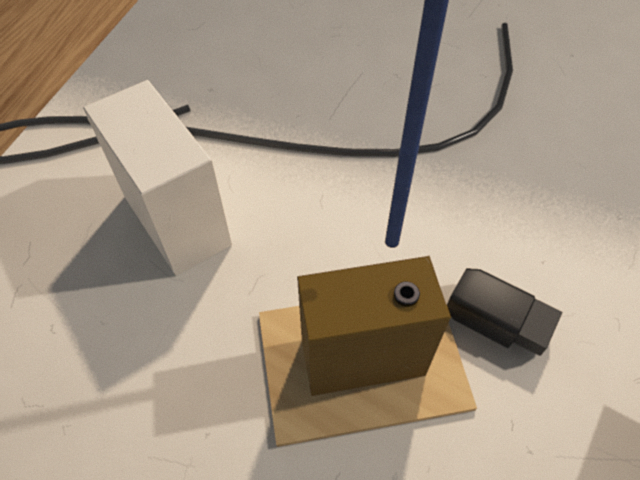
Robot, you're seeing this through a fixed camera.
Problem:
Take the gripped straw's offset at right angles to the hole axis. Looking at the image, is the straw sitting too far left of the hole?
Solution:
Yes

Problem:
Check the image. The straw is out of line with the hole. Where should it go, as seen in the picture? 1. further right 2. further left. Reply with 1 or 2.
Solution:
1

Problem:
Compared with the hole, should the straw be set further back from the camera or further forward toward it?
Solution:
Further forward

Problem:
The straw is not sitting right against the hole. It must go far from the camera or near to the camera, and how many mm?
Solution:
Near to the camera, by 4.4 mm.

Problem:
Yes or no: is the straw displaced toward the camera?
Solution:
No
